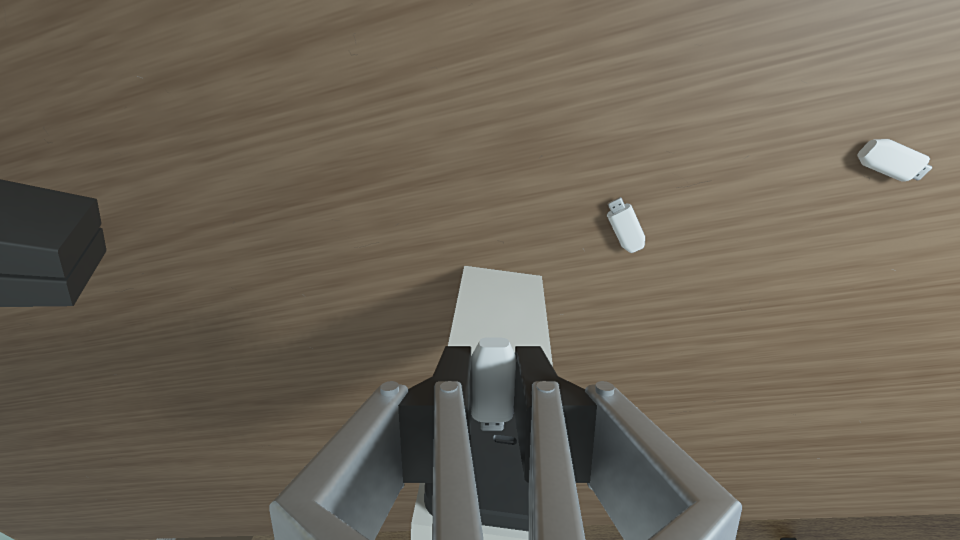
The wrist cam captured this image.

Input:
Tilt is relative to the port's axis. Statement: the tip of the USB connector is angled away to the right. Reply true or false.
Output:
true

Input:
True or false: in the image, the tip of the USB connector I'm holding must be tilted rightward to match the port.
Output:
False

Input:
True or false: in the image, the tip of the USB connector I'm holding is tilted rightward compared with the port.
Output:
True

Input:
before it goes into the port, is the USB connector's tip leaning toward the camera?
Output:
yes

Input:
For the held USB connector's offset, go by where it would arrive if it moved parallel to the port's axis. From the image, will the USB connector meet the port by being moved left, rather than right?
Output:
No

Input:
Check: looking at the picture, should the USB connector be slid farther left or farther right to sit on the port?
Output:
Farther right

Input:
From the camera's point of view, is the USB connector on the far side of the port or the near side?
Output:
The near side
